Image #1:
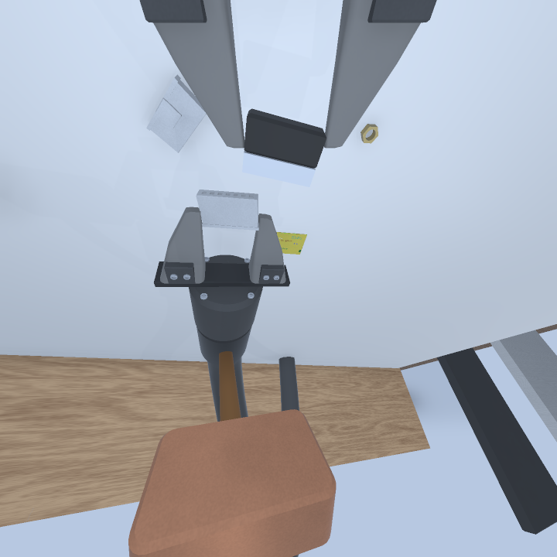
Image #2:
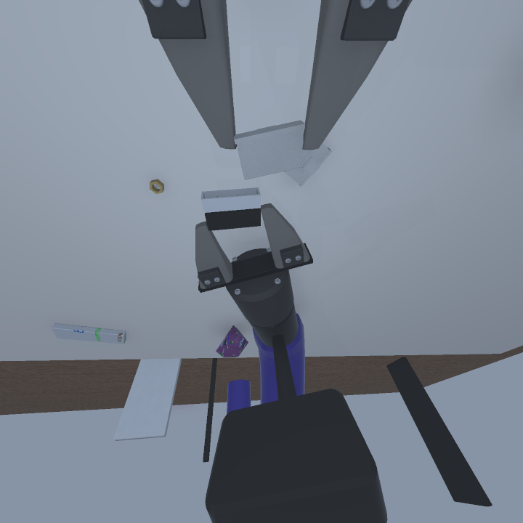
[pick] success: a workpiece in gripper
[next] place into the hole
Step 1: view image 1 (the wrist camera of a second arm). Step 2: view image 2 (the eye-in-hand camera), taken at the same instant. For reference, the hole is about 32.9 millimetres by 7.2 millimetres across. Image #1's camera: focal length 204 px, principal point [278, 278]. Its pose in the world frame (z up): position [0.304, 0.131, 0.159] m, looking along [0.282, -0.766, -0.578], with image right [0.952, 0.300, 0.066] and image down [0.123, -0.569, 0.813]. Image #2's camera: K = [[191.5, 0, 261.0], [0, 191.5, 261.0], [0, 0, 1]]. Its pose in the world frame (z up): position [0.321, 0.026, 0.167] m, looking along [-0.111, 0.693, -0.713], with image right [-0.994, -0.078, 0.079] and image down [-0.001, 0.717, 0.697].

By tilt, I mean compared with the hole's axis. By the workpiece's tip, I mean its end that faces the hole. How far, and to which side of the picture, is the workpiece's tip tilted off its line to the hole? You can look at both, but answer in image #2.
8.4° to the right
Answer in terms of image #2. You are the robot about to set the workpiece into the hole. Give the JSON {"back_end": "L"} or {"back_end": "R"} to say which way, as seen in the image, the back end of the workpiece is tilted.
{"back_end": "L"}
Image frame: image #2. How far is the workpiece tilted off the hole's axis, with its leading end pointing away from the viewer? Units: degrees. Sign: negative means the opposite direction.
1.2
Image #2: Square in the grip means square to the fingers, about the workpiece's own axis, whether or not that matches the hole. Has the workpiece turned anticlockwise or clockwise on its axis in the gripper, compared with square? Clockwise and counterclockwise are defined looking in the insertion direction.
anticlockwise
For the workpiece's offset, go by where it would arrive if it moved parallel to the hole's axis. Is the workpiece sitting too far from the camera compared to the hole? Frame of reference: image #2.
No
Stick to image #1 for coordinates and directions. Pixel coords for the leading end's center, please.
[227, 194]
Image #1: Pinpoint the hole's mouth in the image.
[276, 175]
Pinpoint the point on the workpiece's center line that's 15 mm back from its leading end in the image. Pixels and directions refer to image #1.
[230, 218]
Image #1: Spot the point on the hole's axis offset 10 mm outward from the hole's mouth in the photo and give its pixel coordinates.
[273, 193]
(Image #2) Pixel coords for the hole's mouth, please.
[230, 193]
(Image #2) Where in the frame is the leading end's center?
[272, 171]
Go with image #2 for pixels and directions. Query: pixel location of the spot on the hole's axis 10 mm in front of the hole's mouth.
[228, 176]
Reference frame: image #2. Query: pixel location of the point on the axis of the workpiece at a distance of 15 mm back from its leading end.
[269, 141]
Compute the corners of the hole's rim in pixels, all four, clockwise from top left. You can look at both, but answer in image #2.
[203, 192], [256, 188], [258, 194], [203, 198]
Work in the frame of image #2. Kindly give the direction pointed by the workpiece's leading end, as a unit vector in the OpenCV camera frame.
[0.14, 0.65, 0.74]
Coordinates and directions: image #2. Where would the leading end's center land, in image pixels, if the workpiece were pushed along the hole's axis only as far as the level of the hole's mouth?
[271, 194]
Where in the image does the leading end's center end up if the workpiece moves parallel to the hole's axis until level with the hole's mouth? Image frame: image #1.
[228, 169]
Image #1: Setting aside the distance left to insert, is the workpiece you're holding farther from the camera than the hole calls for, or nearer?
Nearer
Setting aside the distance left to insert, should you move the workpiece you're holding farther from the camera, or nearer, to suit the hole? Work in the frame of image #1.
Farther
